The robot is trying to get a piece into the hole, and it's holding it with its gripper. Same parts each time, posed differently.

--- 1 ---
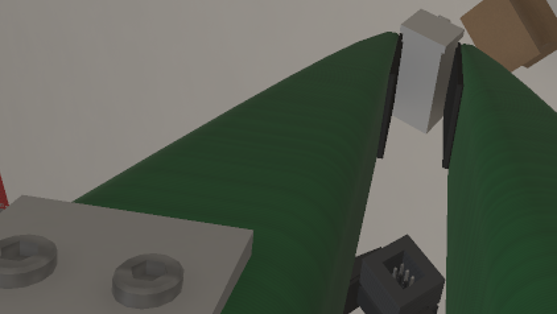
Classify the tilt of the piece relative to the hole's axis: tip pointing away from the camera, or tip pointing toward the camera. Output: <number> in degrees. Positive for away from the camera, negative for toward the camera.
0.0

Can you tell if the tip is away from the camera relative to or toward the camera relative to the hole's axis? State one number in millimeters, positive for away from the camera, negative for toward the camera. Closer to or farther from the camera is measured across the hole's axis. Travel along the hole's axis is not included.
-1.4

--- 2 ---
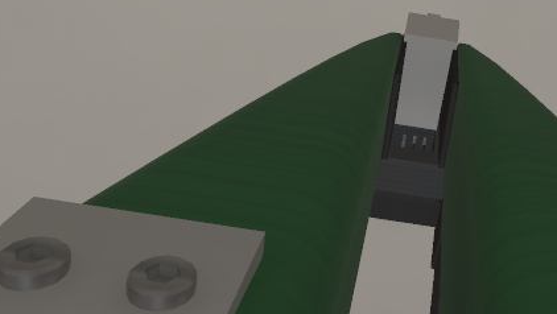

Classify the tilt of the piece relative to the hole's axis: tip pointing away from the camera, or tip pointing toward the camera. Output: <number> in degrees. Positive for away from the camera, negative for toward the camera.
0.0

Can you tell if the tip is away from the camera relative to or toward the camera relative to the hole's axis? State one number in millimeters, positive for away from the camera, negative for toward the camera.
0.0

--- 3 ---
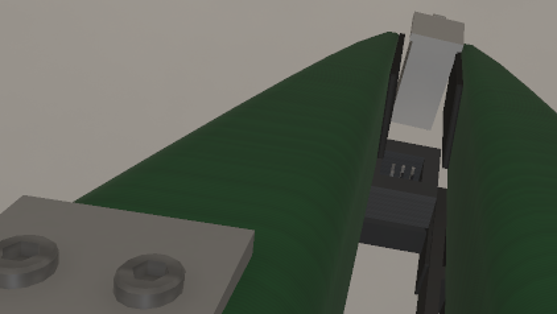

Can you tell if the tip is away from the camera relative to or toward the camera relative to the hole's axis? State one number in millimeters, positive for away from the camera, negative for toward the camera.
1.2

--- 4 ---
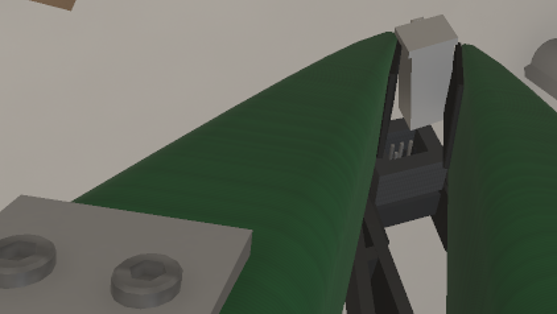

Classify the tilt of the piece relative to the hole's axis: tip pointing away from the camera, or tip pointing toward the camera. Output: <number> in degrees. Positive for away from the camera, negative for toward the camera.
4.8

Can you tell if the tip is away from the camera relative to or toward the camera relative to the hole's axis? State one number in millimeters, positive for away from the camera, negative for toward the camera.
-0.4

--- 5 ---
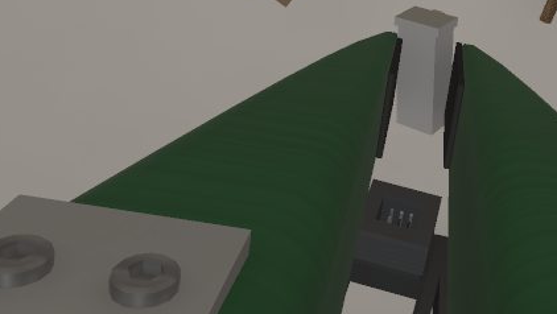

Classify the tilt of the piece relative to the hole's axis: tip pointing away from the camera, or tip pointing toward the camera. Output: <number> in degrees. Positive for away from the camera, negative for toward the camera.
-13.7

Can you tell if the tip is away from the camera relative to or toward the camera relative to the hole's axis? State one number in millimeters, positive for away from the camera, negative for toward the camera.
4.6

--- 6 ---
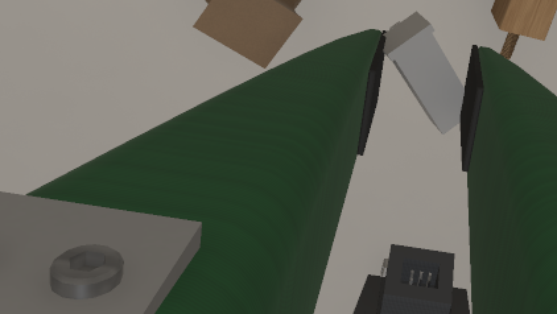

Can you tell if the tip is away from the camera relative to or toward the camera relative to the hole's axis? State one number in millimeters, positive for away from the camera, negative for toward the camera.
3.4

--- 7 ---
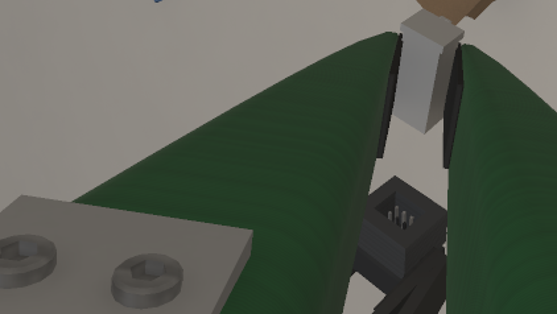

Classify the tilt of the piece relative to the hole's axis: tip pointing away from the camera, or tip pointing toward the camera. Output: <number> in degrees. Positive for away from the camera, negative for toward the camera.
3.9

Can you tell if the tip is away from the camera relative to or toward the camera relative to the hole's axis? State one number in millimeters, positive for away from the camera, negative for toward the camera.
3.9

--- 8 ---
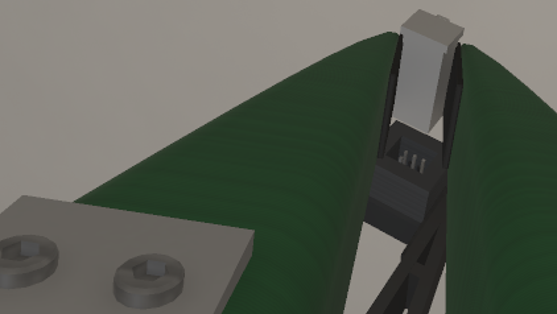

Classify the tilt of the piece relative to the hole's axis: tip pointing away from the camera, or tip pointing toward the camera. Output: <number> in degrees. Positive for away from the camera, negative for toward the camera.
0.2

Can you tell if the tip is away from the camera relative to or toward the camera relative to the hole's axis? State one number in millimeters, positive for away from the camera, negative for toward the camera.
0.1
